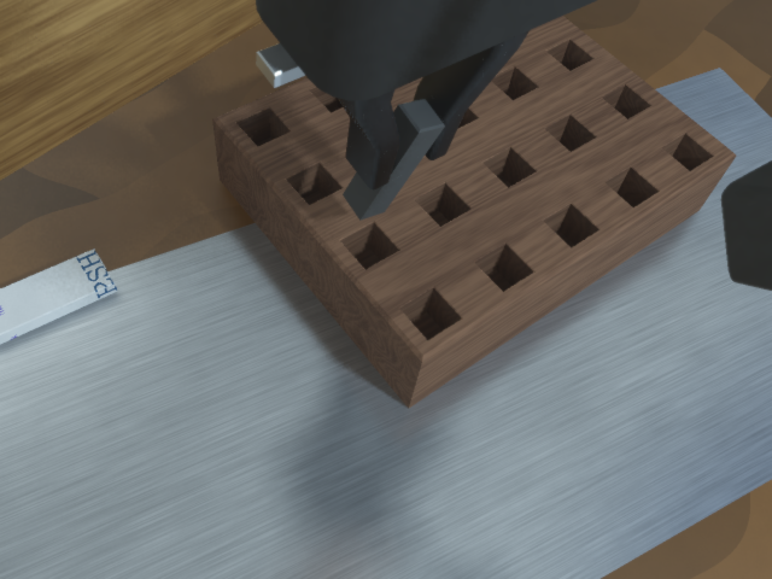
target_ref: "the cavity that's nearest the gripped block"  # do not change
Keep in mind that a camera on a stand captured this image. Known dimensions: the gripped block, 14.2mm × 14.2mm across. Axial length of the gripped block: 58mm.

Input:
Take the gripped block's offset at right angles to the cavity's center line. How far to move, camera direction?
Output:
6.6 mm toward the camera.

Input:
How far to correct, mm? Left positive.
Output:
-5.3 mm

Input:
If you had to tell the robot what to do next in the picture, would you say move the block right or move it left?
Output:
I'd say move it right.

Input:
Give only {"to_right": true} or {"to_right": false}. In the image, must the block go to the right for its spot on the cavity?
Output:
{"to_right": true}

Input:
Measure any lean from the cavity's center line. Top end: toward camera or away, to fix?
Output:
toward

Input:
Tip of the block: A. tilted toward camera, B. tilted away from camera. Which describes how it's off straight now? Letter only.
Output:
A

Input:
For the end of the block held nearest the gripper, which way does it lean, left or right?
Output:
right

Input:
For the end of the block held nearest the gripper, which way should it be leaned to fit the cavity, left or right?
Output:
left

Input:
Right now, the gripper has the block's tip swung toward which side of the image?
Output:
Left
